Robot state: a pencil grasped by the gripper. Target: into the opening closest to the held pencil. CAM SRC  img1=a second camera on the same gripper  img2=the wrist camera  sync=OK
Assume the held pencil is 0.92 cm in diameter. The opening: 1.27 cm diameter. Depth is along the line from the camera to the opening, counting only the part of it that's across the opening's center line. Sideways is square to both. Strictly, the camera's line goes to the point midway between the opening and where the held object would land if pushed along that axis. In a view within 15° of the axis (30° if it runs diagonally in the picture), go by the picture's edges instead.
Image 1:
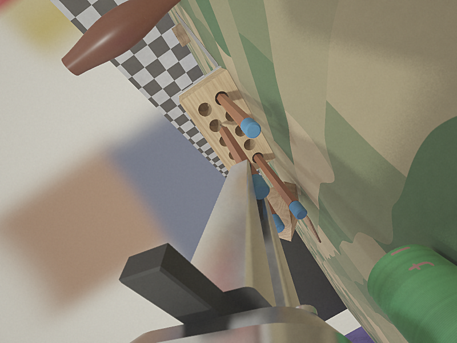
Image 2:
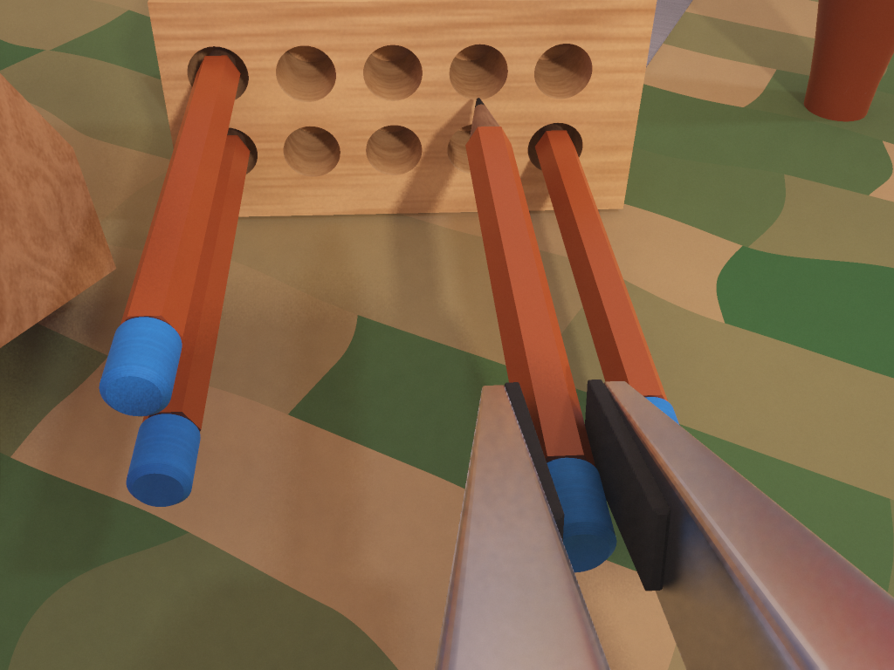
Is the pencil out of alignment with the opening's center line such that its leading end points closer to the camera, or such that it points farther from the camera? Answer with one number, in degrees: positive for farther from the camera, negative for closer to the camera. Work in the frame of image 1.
0.0
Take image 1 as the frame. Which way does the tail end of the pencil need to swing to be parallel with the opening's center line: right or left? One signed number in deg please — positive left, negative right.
0.0
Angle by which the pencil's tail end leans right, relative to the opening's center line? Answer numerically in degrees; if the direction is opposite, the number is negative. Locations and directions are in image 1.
0.0
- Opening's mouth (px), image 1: [215, 125]
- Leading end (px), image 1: [220, 124]
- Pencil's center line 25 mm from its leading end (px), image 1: [225, 133]
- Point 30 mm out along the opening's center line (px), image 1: [221, 135]
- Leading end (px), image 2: [478, 99]
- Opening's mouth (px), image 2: [478, 72]
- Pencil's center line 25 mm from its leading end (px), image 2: [491, 156]
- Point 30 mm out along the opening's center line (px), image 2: [494, 138]
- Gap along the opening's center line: 4 mm
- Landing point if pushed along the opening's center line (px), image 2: [476, 90]
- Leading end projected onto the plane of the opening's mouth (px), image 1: [219, 123]
